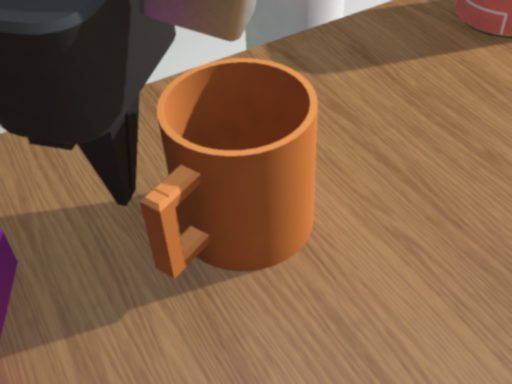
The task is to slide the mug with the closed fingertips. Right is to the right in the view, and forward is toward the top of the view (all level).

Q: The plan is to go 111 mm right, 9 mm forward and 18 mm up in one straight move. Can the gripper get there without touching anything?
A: No
